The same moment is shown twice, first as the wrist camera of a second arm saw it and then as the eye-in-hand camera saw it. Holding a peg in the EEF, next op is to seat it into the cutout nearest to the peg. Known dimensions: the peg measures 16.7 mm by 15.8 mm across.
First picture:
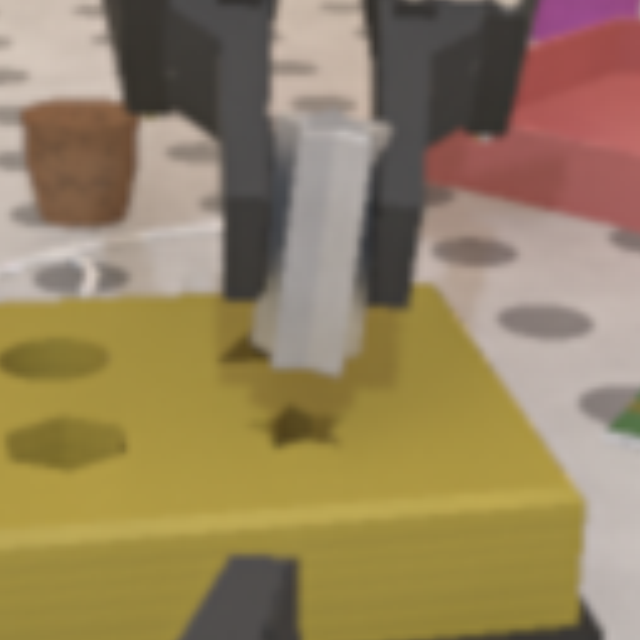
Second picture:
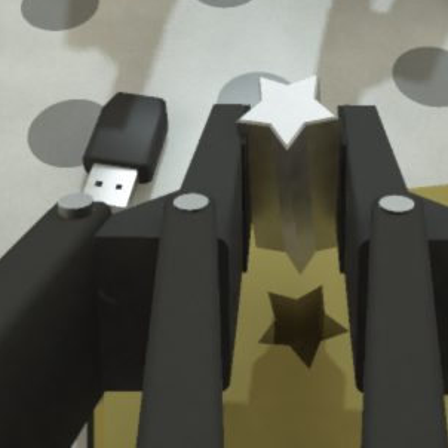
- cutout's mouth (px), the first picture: [298, 427]
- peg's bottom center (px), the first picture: [305, 357]
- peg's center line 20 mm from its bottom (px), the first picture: [321, 234]
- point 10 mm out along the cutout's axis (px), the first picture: [299, 370]
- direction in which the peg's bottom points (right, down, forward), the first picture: [-0.16, 0.92, 0.37]
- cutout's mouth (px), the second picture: [301, 323]
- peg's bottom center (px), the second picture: [300, 235]
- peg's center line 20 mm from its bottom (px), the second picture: [294, 170]
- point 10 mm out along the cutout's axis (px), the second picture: [303, 296]
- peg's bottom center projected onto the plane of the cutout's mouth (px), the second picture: [297, 280]
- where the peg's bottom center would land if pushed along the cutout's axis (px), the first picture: [303, 452]
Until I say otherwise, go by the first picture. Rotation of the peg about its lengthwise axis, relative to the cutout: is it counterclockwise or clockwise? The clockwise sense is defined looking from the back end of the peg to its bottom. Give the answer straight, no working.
clockwise
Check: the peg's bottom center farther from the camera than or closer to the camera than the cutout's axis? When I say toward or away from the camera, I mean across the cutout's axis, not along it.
closer
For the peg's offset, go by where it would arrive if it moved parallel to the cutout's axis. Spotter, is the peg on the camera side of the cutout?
Yes
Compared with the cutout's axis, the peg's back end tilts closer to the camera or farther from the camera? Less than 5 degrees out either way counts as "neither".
neither
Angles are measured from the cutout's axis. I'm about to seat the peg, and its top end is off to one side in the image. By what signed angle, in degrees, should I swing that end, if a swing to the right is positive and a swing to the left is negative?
-6°
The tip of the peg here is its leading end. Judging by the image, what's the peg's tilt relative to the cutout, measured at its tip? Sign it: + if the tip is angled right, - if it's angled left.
-6°
